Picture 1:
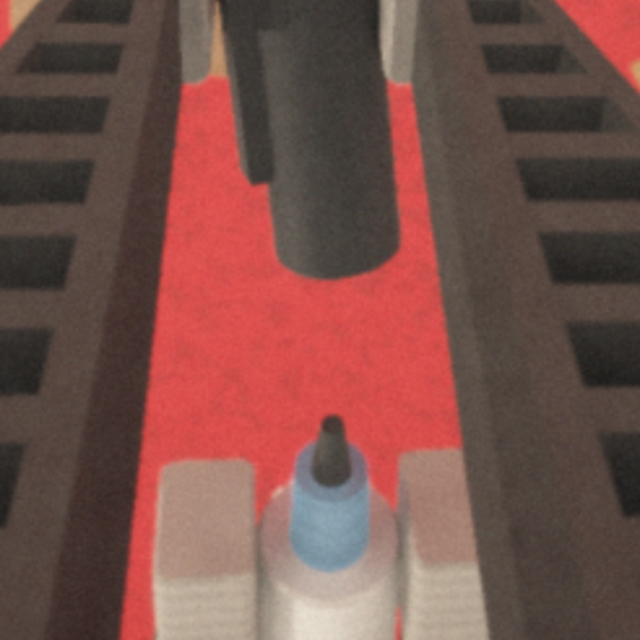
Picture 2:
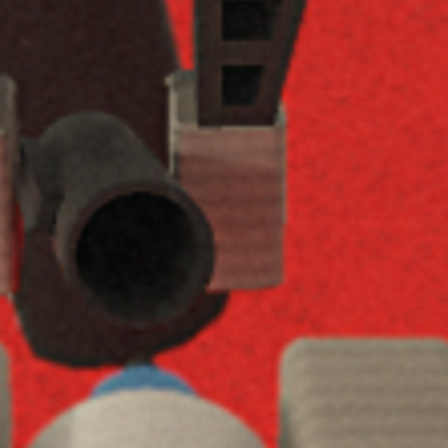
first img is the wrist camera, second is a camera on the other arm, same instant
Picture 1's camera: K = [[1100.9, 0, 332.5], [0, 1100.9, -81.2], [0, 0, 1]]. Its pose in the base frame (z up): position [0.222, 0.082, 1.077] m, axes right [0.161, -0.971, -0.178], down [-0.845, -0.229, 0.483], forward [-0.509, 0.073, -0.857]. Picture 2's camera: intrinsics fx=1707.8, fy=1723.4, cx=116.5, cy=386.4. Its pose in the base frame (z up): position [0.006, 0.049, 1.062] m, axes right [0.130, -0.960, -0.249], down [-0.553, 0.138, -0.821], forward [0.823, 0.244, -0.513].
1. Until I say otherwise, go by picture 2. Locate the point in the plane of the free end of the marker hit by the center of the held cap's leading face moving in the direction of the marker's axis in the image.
[143, 391]
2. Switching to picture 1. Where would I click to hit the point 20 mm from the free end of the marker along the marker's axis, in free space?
[337, 290]
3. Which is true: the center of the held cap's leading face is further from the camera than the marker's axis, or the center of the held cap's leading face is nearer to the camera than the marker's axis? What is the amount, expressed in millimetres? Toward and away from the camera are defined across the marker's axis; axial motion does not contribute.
further, 1 mm
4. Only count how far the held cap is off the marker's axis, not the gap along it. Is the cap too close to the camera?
No.
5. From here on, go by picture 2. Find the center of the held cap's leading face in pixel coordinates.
[139, 256]
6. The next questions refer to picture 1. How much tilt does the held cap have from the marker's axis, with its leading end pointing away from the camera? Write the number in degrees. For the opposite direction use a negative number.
-11.2
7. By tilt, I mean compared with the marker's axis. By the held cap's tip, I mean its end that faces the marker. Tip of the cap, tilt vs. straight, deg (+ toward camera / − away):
11.2°
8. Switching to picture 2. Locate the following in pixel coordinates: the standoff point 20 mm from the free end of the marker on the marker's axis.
[139, 263]
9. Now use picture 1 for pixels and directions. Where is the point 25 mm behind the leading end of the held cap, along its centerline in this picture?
[314, 20]
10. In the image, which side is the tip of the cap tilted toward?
Right
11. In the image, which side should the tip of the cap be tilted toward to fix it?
Left
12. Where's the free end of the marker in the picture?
[332, 424]
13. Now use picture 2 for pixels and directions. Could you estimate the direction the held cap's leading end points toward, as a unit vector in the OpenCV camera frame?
[0.11, 0.27, -0.96]
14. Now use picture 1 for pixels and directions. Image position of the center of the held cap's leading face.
[338, 245]
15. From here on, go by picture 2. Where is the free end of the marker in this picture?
[142, 374]
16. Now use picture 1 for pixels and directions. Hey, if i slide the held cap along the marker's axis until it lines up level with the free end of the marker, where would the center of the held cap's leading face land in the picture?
[332, 413]
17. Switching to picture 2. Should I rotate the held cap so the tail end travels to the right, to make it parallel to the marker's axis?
yes
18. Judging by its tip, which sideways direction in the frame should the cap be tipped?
Left
